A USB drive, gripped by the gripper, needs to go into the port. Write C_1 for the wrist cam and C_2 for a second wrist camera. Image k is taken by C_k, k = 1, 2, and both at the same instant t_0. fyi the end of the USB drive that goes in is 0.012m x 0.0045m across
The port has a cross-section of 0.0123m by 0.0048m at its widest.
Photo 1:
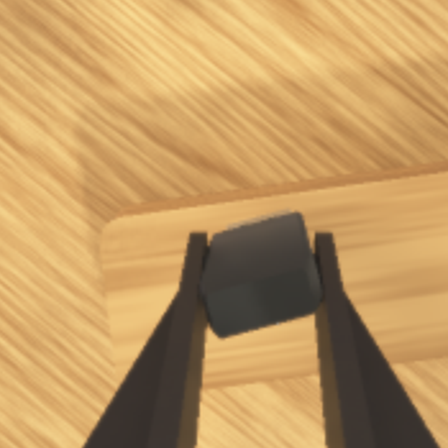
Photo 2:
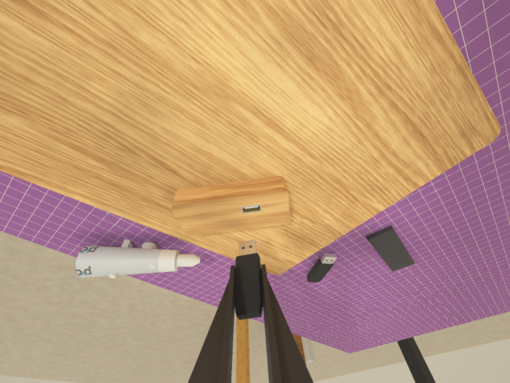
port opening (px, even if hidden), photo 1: [245, 310]
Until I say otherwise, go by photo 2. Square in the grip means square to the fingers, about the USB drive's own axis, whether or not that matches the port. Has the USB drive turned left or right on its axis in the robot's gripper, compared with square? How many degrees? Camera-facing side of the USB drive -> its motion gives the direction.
left, 14.9°
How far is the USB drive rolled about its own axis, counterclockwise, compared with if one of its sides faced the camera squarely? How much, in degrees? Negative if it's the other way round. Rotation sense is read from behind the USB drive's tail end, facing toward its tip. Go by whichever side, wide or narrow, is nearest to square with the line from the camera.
+14.9
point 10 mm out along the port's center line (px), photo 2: [252, 219]
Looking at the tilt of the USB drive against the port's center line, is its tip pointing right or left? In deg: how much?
right, 0.9°
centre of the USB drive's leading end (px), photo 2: [247, 242]
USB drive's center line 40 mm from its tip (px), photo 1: [261, 285]
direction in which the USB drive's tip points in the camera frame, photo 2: [-0.04, -0.67, 0.74]
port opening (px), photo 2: [251, 209]
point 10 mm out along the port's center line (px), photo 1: [243, 325]
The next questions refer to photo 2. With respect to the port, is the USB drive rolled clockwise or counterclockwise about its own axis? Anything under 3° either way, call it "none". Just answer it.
counterclockwise
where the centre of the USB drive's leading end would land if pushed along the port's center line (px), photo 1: [262, 214]
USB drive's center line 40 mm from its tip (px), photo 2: [248, 299]
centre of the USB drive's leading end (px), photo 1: [261, 228]
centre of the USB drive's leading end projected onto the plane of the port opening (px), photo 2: [247, 226]
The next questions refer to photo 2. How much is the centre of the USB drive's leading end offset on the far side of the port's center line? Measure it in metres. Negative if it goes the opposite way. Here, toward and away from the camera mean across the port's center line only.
+0.0183
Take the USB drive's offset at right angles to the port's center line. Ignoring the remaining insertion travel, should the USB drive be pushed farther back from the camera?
No.
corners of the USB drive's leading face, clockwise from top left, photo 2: [238, 242], [255, 238], [256, 242], [240, 245]
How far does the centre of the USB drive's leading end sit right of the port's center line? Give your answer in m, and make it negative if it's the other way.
-0.0037
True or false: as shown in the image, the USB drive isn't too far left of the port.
False
